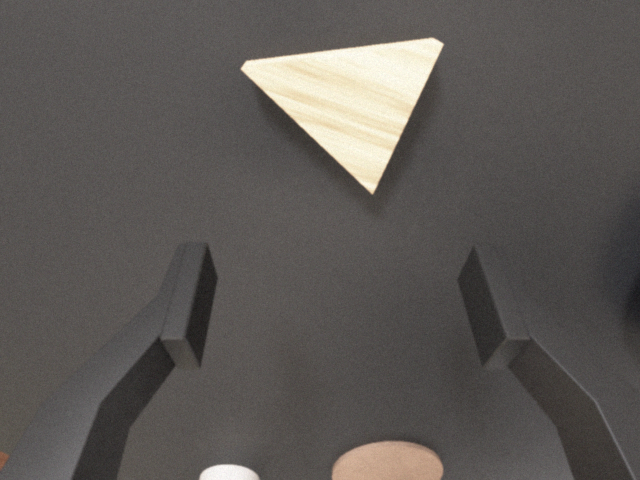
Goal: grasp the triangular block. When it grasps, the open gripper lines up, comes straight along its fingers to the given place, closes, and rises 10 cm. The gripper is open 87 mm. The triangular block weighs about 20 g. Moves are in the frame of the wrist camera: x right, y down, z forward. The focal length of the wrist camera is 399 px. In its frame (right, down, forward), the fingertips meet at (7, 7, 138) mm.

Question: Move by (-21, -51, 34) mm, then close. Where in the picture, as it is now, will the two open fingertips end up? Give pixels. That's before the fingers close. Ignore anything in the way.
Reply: (185, 137) and (386, 140)

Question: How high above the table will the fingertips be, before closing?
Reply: 9 mm

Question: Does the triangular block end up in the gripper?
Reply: No

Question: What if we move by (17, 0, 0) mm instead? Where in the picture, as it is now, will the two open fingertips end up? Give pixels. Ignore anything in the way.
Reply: (264, 260) and (514, 262)

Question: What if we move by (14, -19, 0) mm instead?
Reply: (253, 206) and (503, 208)

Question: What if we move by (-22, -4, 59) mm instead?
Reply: (200, 246) and (377, 247)

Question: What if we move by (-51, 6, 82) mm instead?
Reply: (159, 264) and (318, 264)
